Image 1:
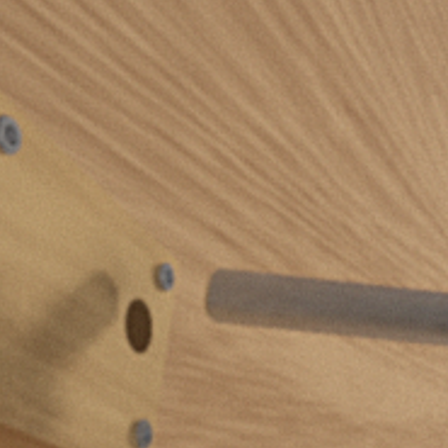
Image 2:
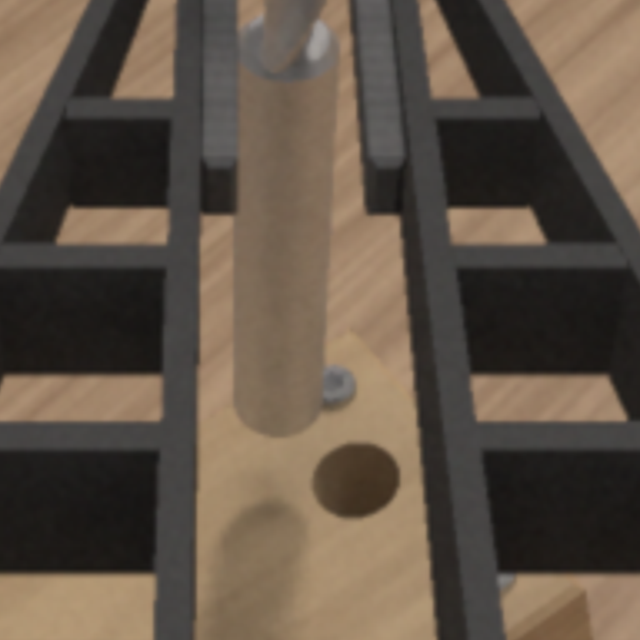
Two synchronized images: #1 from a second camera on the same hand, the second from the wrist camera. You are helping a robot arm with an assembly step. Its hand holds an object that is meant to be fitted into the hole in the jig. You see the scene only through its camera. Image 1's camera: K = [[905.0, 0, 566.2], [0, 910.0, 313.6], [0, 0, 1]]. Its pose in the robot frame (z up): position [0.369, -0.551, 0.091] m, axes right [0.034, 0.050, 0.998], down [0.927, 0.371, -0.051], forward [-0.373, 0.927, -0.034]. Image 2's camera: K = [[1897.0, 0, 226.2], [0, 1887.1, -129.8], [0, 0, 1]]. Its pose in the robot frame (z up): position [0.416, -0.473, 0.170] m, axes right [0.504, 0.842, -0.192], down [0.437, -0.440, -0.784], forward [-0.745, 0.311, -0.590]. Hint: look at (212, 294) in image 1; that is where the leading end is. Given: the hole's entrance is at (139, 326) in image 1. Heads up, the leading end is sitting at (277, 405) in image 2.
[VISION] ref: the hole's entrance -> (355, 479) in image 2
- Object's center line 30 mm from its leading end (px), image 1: (429, 317)
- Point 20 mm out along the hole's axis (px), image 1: (277, 318)
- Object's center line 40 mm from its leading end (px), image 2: (286, 63)
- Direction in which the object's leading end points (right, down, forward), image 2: [0.00, 0.80, 0.60]
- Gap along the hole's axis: 12 mm
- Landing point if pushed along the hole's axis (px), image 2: (301, 488)
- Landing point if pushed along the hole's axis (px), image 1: (126, 299)
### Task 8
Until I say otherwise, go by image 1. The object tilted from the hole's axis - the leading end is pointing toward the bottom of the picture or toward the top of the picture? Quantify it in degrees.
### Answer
Up, 9.1°
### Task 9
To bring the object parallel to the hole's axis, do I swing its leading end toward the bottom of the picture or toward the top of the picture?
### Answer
Down
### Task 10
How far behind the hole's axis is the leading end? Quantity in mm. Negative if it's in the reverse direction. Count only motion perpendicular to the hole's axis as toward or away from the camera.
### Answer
-3
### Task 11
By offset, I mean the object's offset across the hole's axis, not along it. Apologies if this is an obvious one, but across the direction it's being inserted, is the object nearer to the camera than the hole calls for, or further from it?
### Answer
nearer
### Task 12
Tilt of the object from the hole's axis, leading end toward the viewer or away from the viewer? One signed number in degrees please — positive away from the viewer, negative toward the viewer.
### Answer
-6.3
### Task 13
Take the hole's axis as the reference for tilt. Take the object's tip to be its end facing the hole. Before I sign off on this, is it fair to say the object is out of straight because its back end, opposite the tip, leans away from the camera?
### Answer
Yes
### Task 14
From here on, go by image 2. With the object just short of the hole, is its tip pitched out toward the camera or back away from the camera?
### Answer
Back away from the camera
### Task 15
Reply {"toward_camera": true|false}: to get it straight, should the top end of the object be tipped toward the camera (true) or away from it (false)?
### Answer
{"toward_camera": false}
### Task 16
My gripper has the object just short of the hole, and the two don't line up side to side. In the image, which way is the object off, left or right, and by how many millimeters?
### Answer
Left, 5 mm
